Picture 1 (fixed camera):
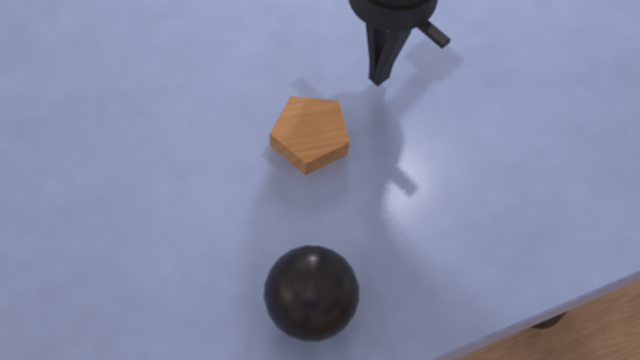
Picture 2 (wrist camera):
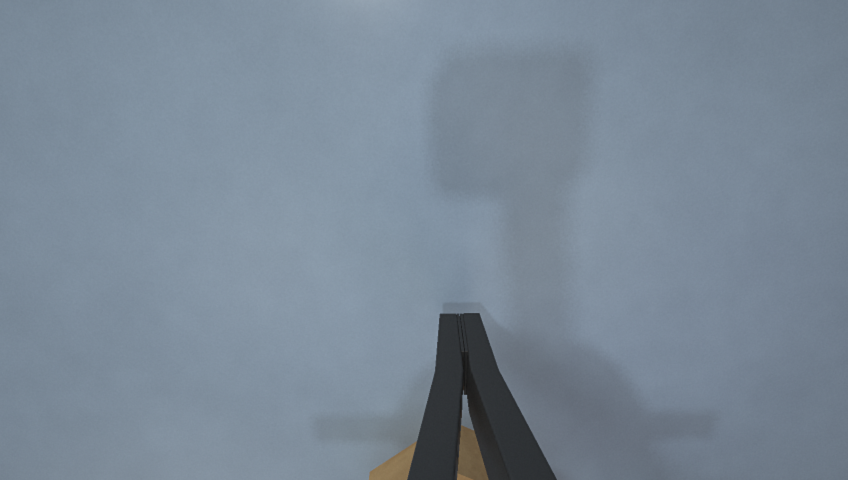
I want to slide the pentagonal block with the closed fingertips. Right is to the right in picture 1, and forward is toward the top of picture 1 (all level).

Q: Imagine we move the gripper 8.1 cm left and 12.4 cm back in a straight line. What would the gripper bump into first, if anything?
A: The pentagonal block
